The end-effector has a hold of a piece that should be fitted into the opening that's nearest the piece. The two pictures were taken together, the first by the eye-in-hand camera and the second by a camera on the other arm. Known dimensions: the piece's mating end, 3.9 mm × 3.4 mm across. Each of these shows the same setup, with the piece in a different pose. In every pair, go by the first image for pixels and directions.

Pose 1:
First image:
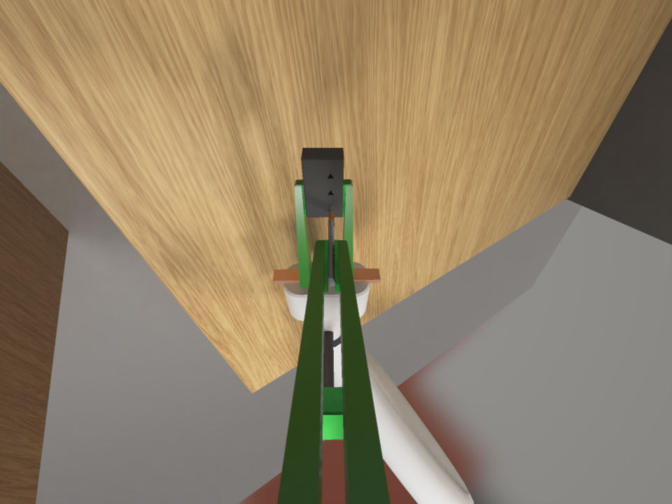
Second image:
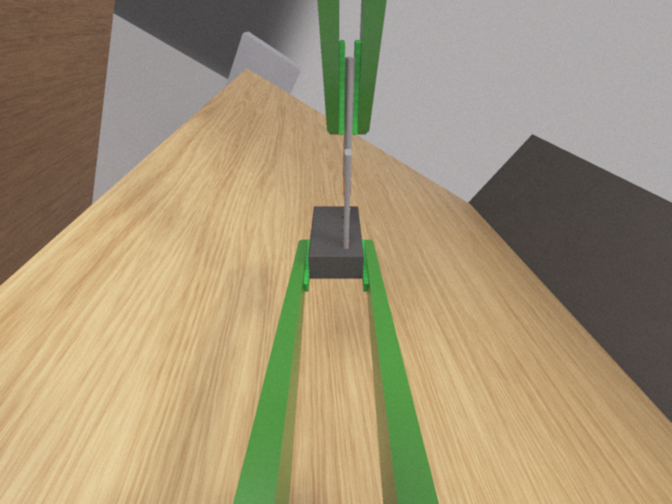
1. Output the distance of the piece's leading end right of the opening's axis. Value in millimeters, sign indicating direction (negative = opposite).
0.1
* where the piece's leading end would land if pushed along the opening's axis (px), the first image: (330, 195)

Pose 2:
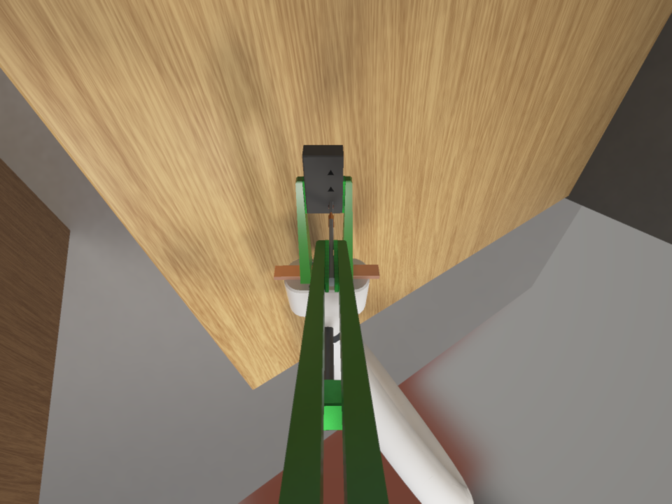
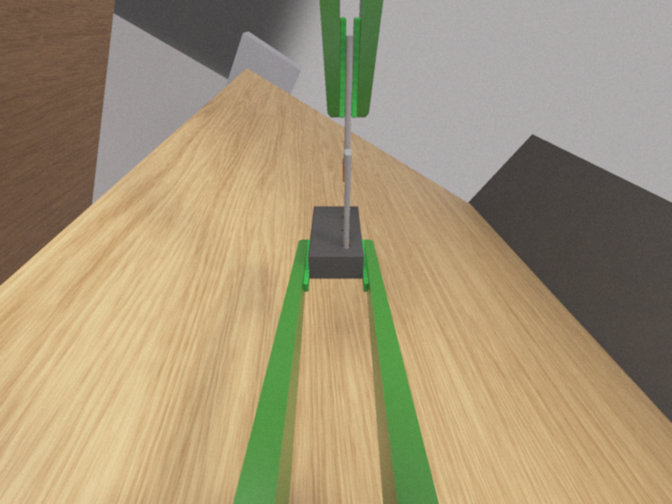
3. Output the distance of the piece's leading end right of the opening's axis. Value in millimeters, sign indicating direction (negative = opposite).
0.0
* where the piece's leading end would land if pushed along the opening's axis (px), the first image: (330, 189)

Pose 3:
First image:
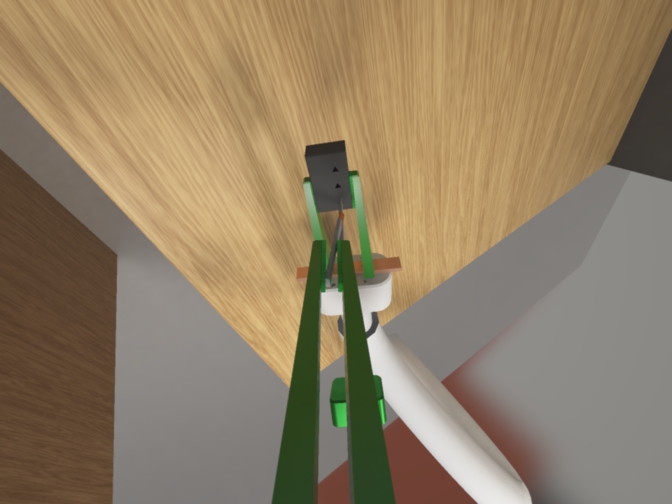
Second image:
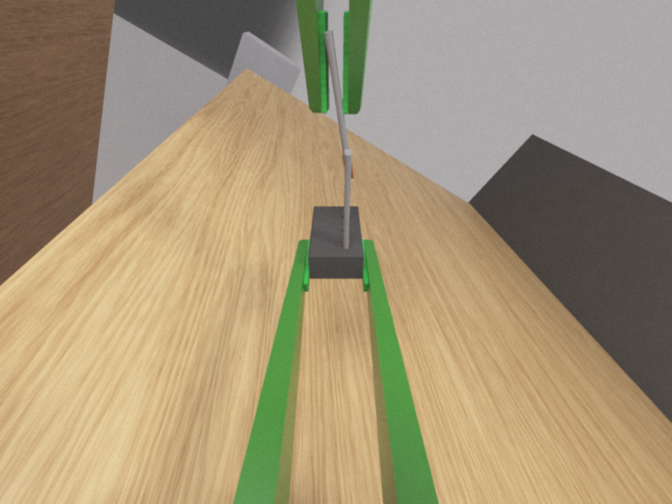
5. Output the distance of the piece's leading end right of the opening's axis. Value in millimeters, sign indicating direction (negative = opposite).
1.8
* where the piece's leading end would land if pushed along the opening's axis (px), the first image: (340, 187)
